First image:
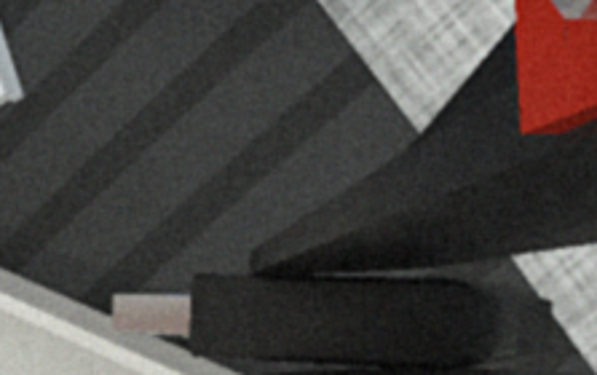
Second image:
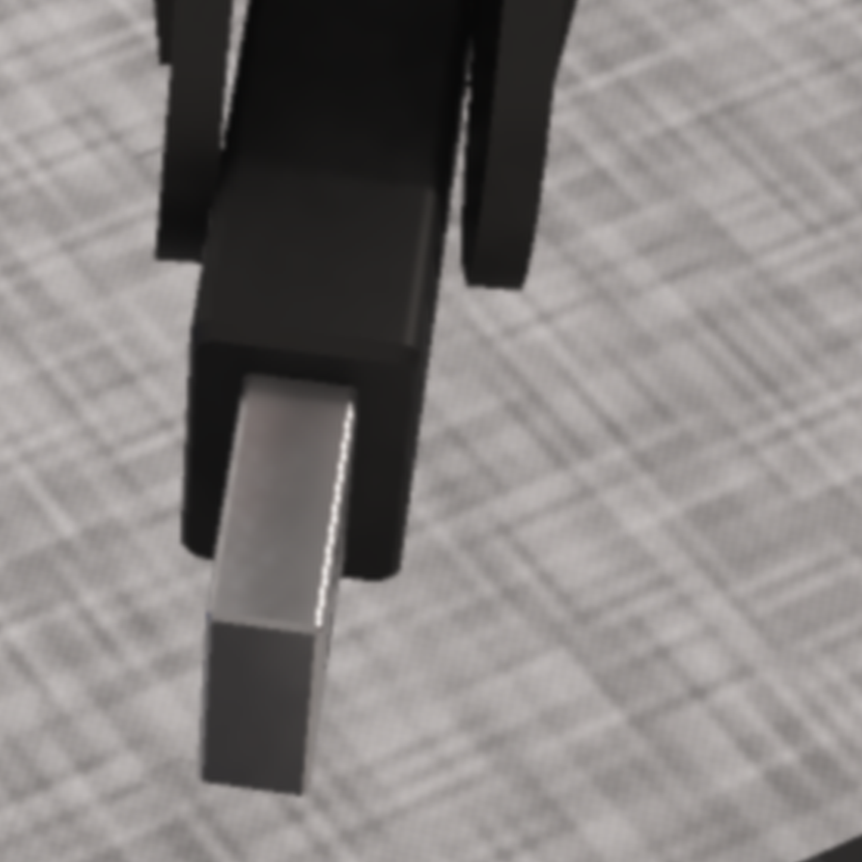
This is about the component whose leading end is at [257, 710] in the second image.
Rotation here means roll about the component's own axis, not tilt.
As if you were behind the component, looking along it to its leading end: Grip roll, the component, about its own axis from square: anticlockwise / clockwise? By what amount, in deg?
Clockwise, 2 degrees
